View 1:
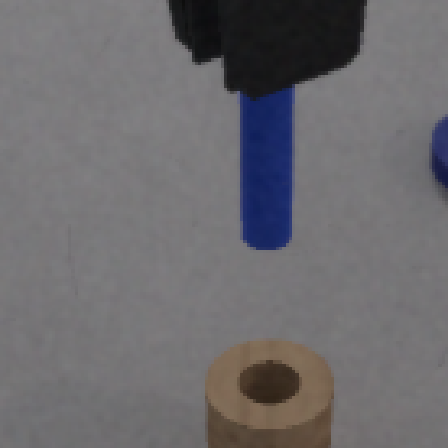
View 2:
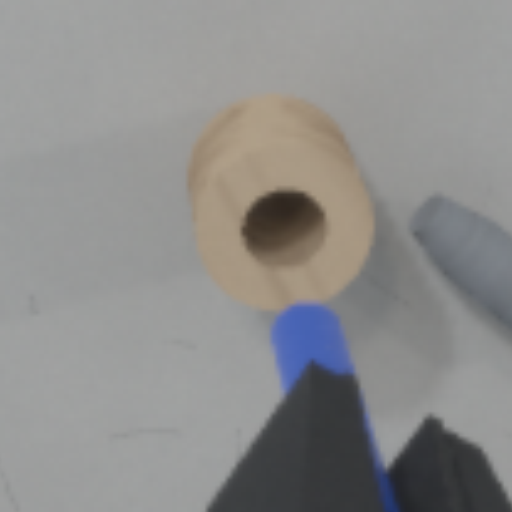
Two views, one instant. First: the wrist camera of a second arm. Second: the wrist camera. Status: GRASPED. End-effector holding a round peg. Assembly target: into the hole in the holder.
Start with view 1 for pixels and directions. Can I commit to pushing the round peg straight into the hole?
Yes. It's lined up and straight, so slide it straight in.
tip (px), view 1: (266, 235)
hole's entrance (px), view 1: (269, 382)
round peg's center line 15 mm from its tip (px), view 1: (267, 139)
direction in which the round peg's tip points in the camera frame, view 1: [0.04, 0.83, 0.56]
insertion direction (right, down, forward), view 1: [0.04, 0.83, 0.56]
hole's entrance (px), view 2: (284, 229)
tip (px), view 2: (306, 334)
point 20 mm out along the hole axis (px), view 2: (304, 303)
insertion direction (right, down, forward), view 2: [-0.04, -0.44, 0.90]
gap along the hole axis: 27.2 mm
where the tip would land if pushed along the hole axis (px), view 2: (279, 231)
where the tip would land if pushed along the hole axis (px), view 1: (265, 381)
